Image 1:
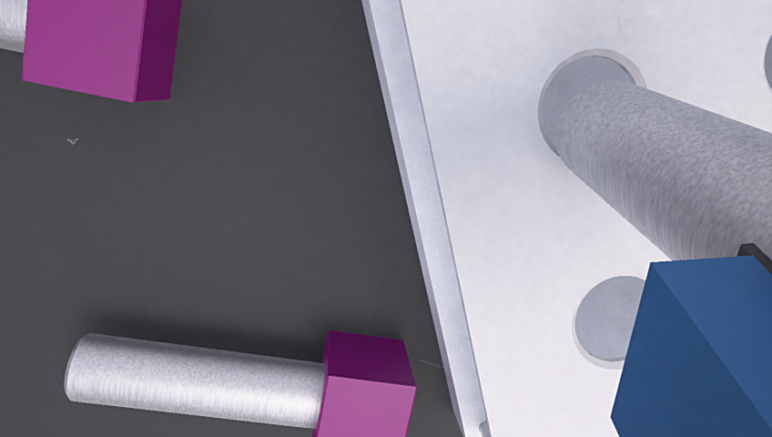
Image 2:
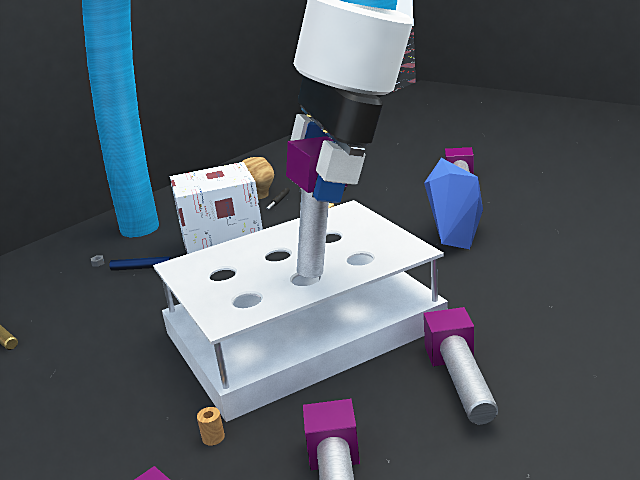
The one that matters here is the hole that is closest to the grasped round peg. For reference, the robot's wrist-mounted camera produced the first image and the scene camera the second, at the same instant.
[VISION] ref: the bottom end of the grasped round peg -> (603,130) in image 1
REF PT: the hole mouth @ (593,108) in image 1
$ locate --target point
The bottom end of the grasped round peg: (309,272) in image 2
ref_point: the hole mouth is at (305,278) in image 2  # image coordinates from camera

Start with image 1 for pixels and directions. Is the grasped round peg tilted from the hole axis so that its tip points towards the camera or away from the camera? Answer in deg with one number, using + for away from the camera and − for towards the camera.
2.4
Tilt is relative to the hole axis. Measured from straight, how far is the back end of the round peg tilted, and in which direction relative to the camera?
2.4°, toward the camera
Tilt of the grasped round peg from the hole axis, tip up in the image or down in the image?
up
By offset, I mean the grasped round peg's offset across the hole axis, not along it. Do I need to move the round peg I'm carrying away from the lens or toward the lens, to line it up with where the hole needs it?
I need to move it toward the lens.
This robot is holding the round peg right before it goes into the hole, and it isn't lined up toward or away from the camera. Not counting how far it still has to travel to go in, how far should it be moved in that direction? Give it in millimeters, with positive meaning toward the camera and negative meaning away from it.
+1 mm
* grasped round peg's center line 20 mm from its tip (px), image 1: (648,157)
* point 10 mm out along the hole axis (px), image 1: (617,110)
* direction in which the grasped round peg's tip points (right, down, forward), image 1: [-0.03, -0.38, 0.92]
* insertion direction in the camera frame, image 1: [-0.09, -0.23, 0.97]
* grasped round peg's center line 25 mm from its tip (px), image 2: (311,244)
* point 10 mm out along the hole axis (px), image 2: (303,266)
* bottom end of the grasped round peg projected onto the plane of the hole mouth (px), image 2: (310,276)
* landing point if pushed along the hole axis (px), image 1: (595,129)
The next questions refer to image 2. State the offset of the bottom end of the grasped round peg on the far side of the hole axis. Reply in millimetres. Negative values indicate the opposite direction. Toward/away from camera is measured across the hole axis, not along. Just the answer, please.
2
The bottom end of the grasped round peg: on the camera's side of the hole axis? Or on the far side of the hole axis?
far side
